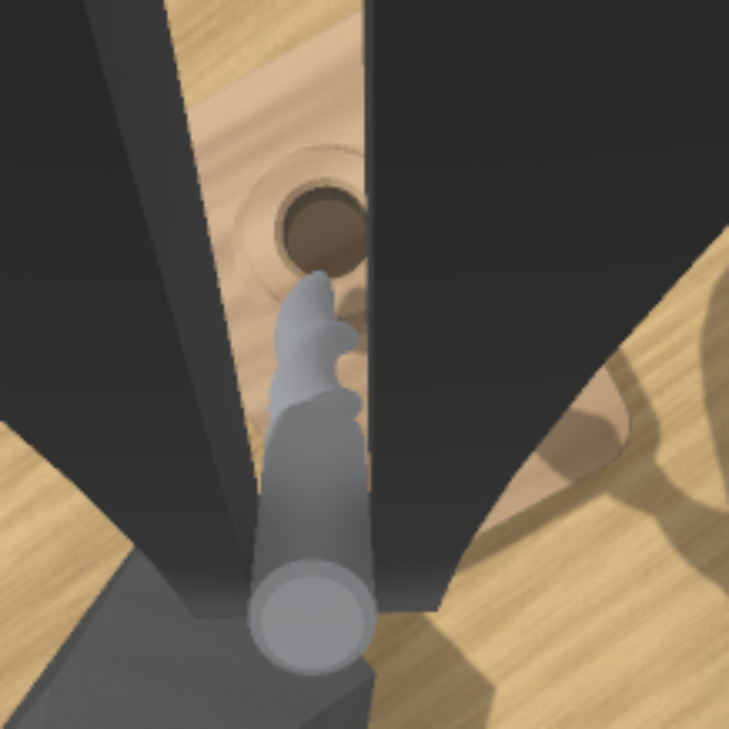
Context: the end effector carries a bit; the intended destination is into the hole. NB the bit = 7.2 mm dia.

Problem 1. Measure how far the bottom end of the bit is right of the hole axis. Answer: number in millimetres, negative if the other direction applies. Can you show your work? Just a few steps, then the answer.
Lower end at [317, 309], hole at [327, 232]
Gap along the axis ≈ 4.8 mm
Pushed straight in, it lands at [318, 310]
Its miss has a component of 9.8 px left
Scale that way ≈ 10.83 px/mm
Offset = 9.8 / 10.83 = 0.9 mm
So: -0.9
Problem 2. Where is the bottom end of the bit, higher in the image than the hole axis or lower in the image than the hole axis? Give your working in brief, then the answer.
Lower end at [317, 309], hole at [327, 232]
Gap along the axis ≈ 4.8 mm
Pushed straight in, it lands at [318, 310]
Its miss has a component of 77.9 px down in the image
Scale that way ≈ 11.05 px/mm
Offset = 77.9 / 11.05 = 7.0 mm
So: lower
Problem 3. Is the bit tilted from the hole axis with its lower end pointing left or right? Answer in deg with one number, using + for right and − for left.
-1
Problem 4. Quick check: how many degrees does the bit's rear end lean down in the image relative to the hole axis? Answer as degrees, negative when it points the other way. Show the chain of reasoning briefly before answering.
Lower end at [317, 309]
50 mm back along its center line: [314, 513]
If it were straight, that would be at [303, 296]
The difference has a component of 217.7 px down in the image
At about 15.83 px/mm, that's 217.7 / 15.83 = 13.8 mm
Its rear end leans asin(13.8 / 50) = 16° that way, so its lower end points up in the image
So: 16
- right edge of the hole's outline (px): [372, 232]
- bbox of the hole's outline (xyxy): [281, 186, 372, 278]
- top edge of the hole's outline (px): [326, 185]
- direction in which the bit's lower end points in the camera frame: [-0.05, -0.43, 0.90]
